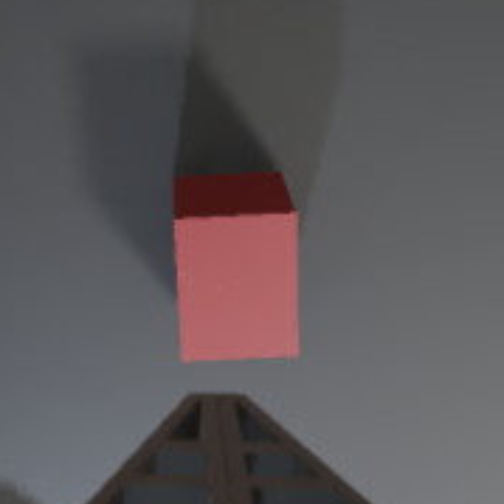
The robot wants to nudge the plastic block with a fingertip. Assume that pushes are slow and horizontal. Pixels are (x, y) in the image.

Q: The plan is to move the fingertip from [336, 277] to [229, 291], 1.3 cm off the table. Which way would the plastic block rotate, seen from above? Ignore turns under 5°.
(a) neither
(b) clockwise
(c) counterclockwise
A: b
